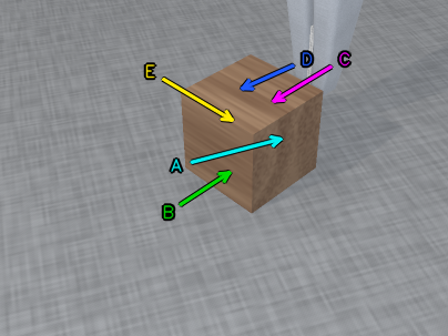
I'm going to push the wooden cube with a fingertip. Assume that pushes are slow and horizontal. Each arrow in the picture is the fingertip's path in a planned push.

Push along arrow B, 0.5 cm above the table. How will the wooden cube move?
It slides along with almost no turn.
